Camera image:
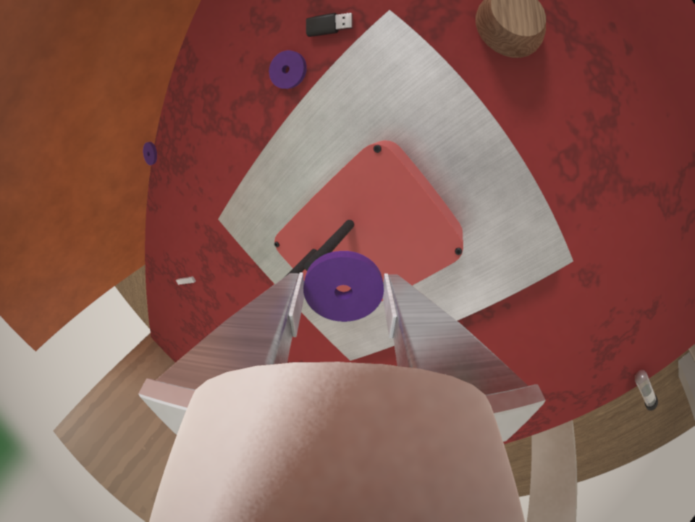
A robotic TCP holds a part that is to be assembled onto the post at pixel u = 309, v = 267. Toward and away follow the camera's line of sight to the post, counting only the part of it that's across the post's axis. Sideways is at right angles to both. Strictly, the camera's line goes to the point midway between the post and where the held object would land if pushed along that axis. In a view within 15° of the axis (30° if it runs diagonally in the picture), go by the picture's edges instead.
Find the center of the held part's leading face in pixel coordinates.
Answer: (343, 284)
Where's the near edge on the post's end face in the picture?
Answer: (312, 263)
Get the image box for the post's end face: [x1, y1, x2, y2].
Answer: [304, 262, 315, 273]
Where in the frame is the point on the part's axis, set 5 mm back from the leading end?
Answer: (343, 292)
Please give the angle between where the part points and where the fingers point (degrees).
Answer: 0
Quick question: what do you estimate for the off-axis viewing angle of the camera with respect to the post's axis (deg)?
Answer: 44
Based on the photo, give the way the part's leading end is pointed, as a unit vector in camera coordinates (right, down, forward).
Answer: [0.01, -0.51, 0.86]
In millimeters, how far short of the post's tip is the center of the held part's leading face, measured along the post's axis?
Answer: 9.9 mm
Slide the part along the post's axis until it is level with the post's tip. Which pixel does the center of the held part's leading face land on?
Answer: (352, 272)
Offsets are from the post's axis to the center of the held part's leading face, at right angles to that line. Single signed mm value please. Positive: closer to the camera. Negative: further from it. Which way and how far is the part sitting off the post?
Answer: 13.8
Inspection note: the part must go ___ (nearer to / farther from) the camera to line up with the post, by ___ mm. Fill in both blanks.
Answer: Farther from, 13.8 mm
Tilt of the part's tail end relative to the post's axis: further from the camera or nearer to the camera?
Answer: nearer
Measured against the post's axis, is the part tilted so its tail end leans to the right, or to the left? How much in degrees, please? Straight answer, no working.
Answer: 17° right
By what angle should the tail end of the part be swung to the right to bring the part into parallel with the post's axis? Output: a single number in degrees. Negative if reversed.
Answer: -17
